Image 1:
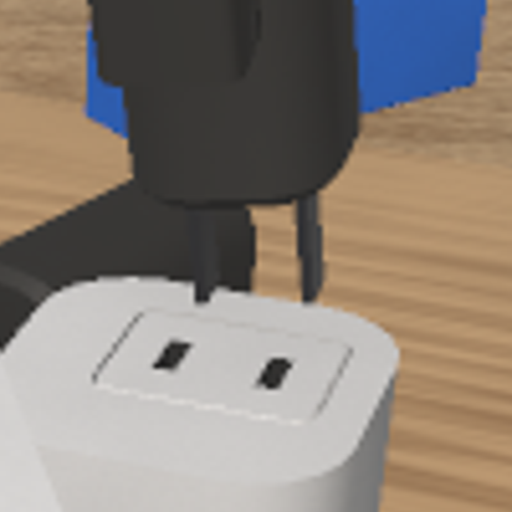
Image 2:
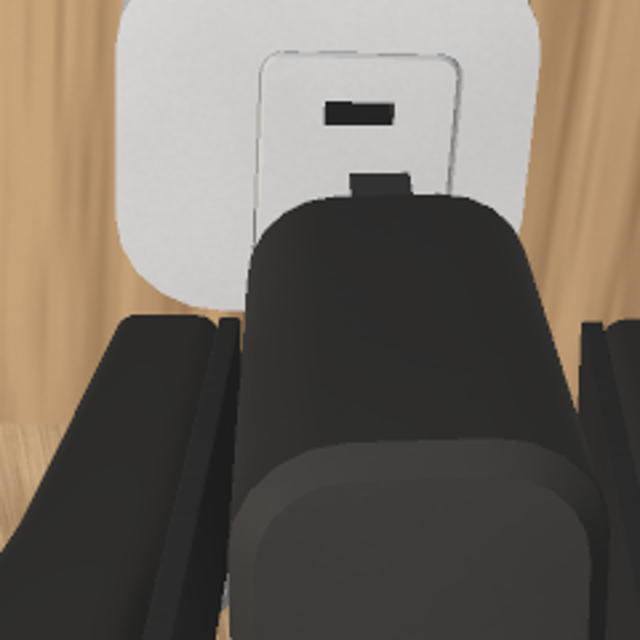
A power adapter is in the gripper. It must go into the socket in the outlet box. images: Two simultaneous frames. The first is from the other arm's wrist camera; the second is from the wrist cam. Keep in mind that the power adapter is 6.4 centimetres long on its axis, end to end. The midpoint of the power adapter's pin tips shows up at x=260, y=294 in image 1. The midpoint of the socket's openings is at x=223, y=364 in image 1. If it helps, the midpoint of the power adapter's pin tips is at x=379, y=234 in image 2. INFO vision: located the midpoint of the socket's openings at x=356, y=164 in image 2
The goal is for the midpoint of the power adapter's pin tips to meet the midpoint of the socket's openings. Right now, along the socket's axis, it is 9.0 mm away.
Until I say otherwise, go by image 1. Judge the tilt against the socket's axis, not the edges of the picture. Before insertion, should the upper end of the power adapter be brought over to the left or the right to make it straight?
right

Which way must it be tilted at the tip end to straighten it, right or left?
left

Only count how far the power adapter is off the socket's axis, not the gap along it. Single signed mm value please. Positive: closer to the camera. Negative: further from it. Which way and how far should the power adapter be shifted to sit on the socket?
1.3

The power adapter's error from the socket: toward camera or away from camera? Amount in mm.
Away from camera, 1.3 mm.

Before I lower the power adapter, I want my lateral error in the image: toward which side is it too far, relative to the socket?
The right.

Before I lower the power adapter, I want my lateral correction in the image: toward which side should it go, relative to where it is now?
The left.
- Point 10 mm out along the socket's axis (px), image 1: x=228, y=289
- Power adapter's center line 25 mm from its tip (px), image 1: x=242, y=96
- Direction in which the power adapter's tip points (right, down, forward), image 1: [0.19, 0.83, 0.52]
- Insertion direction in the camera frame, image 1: [0.04, 0.83, 0.56]
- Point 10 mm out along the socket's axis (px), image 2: x=362, y=211
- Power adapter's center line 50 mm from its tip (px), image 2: x=409, y=494
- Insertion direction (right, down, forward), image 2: [-0.09, -0.41, 0.91]
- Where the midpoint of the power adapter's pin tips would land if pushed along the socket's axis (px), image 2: x=373, y=190
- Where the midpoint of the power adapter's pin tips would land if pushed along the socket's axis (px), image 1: x=254, y=361
